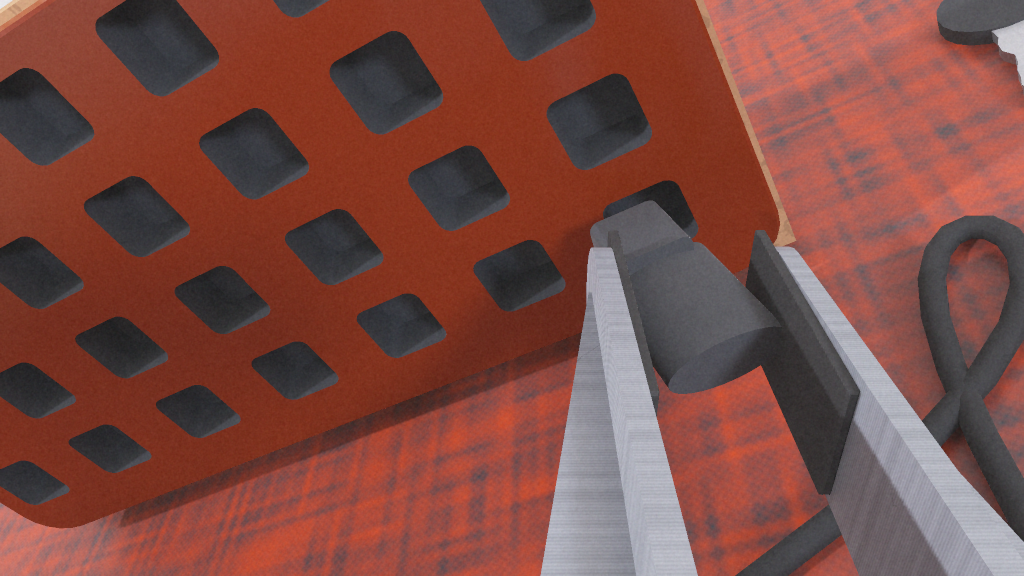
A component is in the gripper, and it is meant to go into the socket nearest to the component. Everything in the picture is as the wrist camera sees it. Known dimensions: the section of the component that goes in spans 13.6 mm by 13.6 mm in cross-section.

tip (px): (627, 239)
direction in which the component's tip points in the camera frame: [-0.28, -0.53, 0.80]

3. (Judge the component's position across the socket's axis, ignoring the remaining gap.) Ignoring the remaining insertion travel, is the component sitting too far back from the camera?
No.

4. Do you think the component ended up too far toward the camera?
Yes

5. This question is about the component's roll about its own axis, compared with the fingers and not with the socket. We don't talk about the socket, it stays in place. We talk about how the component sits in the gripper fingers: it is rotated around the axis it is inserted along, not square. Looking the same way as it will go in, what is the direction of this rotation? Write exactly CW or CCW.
CCW

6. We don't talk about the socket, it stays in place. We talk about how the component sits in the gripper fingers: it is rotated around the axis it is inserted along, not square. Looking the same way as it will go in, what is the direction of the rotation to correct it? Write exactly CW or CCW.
CW
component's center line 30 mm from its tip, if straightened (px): (649, 352)
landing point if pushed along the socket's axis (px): (623, 218)

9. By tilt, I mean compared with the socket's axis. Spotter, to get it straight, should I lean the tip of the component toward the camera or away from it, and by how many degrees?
Toward the camera, 2°

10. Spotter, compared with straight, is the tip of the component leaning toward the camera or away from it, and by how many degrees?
Away from the camera, 2°
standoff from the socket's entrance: 7.0 mm
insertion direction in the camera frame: [-0.01, -0.65, 0.76]
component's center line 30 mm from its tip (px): (703, 329)

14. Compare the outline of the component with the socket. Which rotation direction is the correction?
Counterclockwise

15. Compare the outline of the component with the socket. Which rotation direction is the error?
Clockwise
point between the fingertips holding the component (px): (680, 275)
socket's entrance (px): (651, 221)
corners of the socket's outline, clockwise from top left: (598, 208), (674, 175), (702, 234), (629, 264)

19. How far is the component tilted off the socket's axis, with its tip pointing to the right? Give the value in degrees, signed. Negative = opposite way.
-17

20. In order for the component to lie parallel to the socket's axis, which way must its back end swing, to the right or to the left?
left
